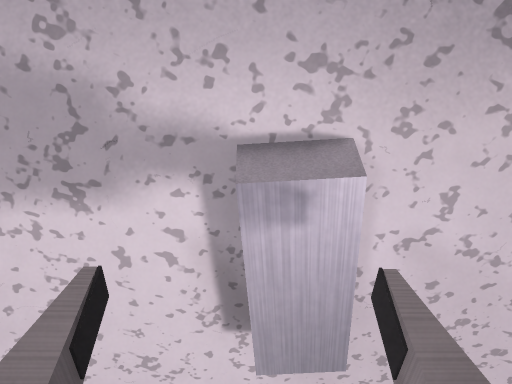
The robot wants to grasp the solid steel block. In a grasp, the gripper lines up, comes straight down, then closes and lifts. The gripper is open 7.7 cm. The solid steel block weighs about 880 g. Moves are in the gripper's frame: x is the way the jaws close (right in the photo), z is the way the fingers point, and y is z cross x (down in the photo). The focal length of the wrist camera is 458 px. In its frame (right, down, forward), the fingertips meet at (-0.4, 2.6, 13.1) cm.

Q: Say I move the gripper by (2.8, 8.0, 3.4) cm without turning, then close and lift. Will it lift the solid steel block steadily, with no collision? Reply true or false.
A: false
